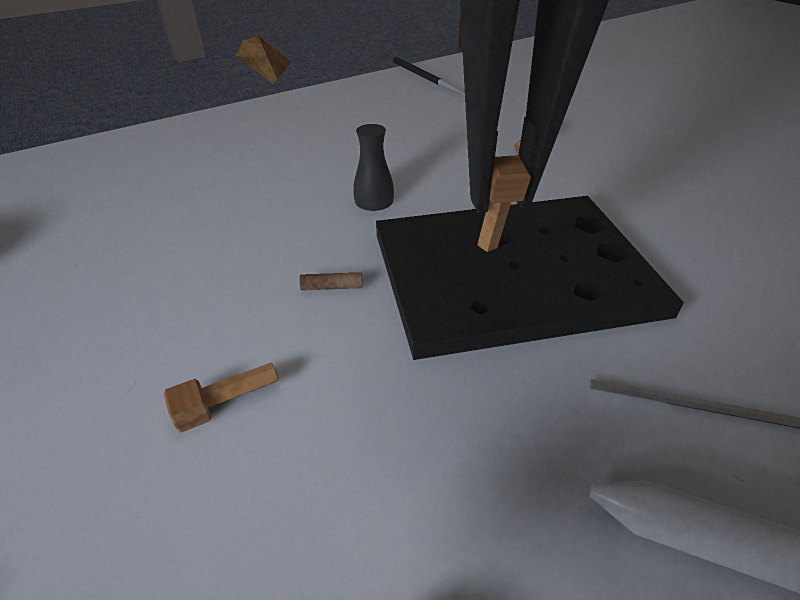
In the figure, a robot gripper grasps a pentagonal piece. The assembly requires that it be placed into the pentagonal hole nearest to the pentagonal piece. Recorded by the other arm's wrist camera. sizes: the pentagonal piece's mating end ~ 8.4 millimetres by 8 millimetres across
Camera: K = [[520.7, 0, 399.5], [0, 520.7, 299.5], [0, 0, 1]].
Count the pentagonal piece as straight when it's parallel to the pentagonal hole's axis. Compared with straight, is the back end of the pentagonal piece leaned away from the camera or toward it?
Toward the camera

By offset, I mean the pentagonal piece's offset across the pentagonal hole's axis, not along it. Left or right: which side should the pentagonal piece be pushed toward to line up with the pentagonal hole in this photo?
right

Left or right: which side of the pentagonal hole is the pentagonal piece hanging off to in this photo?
left

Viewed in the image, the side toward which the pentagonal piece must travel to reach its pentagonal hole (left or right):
Right

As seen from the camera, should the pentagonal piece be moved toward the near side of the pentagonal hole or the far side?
near

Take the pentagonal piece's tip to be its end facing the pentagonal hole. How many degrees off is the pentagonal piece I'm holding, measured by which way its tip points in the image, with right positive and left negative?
-6°

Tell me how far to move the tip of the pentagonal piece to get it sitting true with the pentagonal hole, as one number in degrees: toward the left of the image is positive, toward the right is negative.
-6°

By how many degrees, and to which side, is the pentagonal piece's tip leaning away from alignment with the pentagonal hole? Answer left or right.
6 degrees, left
